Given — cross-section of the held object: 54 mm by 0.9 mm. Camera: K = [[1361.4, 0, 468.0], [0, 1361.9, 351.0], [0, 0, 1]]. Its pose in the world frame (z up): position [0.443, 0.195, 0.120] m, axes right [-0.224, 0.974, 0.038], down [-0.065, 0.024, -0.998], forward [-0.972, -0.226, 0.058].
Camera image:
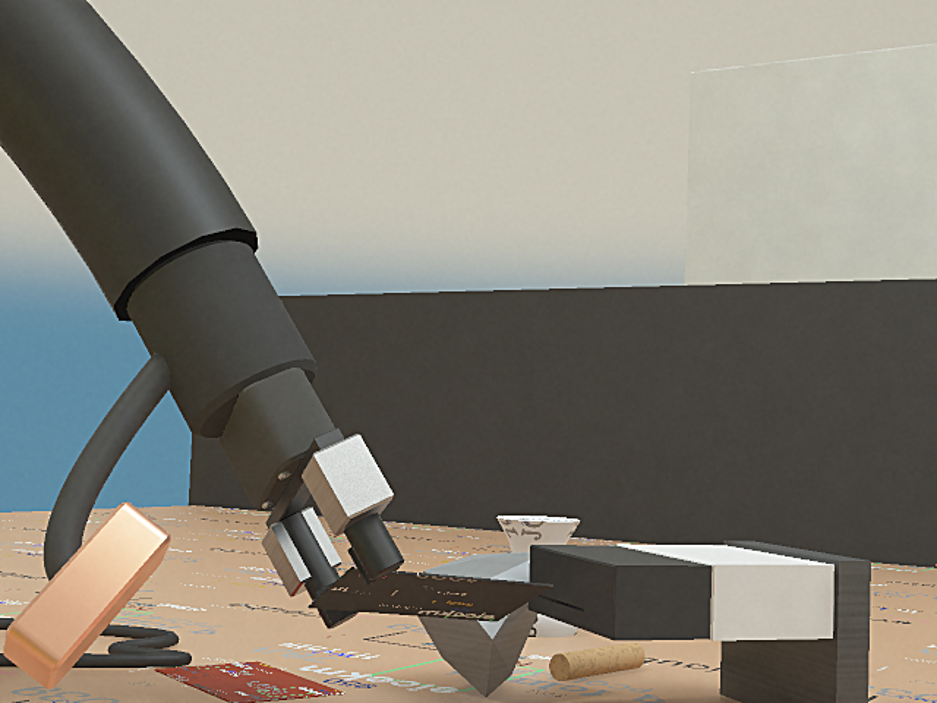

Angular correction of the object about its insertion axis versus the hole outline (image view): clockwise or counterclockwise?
clockwise
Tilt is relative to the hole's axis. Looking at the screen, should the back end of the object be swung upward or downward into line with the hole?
downward
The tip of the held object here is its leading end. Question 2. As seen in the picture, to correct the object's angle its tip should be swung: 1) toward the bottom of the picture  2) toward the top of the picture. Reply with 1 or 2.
2
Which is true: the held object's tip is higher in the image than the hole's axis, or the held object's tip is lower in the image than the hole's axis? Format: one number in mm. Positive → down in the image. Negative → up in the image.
0.7
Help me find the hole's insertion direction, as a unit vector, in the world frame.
[-0.54, 0.84, 0.00]
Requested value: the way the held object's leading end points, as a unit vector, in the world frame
[-0.58, 0.81, -0.08]
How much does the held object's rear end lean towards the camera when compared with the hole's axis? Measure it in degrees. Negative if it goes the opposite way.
3.6
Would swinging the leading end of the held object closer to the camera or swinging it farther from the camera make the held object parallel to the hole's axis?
Closer
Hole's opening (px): [557, 601]
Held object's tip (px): [524, 603]
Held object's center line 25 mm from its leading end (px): [469, 599]
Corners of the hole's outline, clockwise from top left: [534, 592], [583, 608], [583, 611], [533, 595]
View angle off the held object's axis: 64.2°
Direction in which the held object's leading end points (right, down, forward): [0.91, 0.14, 0.38]
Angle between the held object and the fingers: 61.0°
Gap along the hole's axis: 16.1 mm
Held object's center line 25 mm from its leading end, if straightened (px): [468, 604]
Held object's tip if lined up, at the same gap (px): [522, 602]
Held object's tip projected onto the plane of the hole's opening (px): [559, 603]
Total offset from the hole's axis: 2.2 mm
